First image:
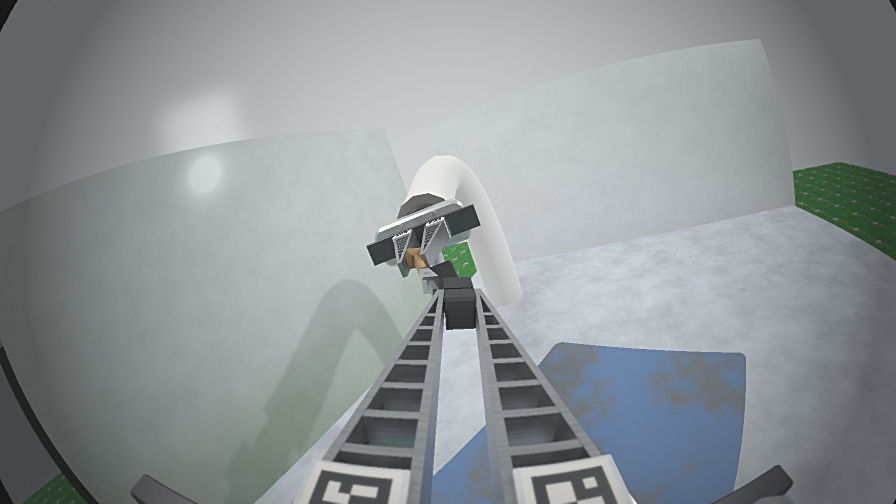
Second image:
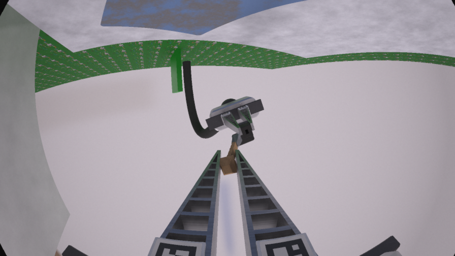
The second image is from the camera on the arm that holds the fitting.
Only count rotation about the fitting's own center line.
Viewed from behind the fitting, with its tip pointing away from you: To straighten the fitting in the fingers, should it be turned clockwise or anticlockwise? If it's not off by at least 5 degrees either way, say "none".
clockwise
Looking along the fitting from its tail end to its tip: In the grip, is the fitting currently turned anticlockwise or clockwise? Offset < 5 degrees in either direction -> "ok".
anticlockwise
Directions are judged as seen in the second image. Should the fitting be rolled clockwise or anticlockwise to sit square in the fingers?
clockwise
